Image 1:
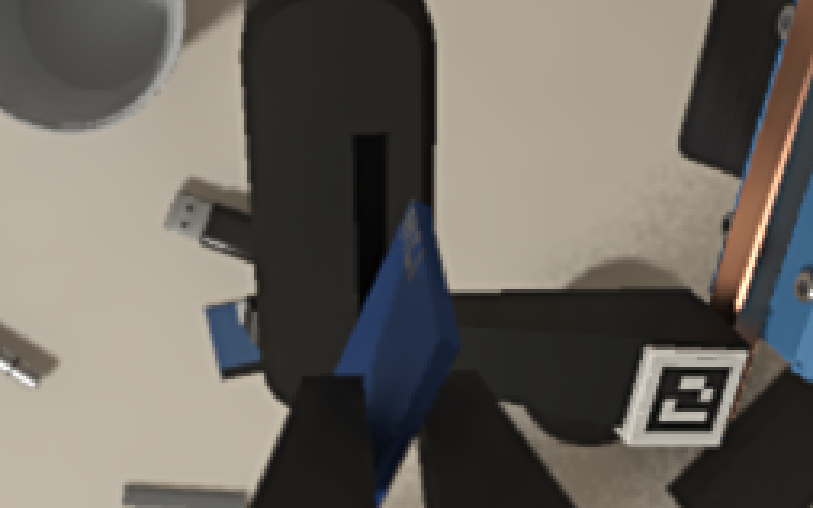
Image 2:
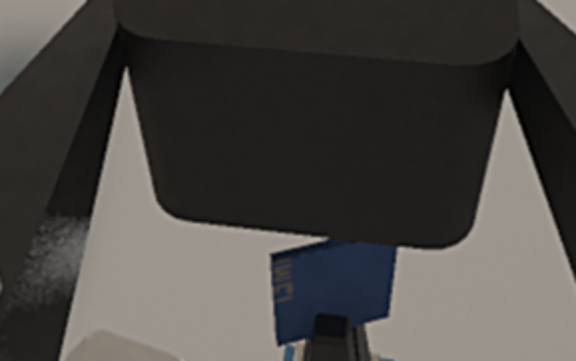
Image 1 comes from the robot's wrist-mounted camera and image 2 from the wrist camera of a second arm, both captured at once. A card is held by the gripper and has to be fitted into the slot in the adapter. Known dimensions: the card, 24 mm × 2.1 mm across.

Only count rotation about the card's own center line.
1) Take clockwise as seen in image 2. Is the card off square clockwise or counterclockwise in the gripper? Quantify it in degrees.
Counterclockwise, 23°
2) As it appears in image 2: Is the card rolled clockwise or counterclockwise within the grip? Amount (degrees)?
Counterclockwise, 23°
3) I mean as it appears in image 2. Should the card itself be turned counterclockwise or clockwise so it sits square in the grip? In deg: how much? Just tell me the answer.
Clockwise, 23°
